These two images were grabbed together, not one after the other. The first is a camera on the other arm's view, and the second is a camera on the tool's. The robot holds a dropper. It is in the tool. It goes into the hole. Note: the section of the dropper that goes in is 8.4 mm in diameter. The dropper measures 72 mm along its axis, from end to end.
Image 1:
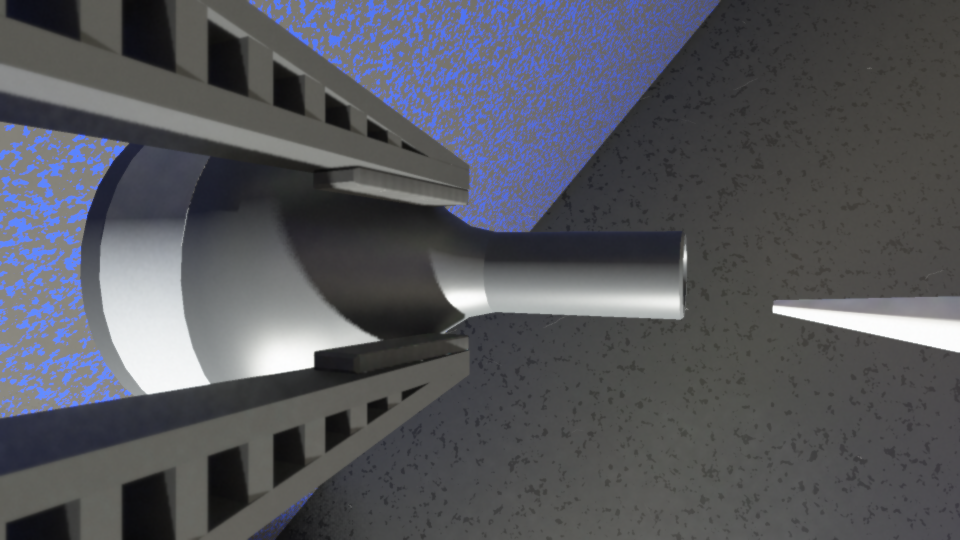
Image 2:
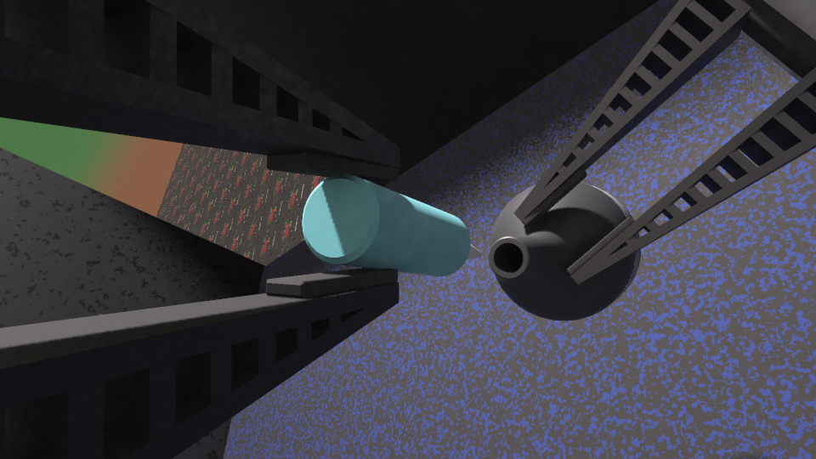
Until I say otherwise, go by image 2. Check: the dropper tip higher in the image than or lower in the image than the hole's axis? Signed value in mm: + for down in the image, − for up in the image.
-2.1
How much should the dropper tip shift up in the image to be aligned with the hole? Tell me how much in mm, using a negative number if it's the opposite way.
-2.1
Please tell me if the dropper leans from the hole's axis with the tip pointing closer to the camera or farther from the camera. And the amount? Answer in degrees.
4° farther
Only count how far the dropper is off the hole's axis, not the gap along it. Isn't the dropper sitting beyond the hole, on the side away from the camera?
Yes
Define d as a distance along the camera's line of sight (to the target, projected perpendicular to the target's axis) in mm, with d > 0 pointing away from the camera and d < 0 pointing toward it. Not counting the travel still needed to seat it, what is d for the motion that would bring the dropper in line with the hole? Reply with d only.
-4.2
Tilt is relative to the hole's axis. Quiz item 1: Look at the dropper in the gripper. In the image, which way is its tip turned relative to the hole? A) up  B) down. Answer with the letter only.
B
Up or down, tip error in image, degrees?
Down 7°
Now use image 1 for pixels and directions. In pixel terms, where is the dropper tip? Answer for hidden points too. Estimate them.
[773, 306]
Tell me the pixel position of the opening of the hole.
[684, 275]
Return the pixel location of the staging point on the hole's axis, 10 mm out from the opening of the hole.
[761, 276]
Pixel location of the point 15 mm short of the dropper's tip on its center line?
[900, 318]
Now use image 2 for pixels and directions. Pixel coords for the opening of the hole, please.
[508, 258]
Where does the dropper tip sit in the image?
[479, 254]
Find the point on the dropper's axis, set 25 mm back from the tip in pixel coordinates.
[445, 245]
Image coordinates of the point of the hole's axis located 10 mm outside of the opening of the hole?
[496, 259]
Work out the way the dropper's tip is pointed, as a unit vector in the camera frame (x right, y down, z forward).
[0.43, 0.12, 0.89]
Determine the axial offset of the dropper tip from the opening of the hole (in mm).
11.7
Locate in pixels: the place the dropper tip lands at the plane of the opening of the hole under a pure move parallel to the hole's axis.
[493, 252]
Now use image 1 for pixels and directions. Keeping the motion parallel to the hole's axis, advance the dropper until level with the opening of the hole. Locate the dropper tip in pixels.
[685, 303]
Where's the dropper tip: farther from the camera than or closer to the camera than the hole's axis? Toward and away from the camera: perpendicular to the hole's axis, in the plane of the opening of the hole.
farther
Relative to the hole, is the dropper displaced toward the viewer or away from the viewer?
Away from the viewer
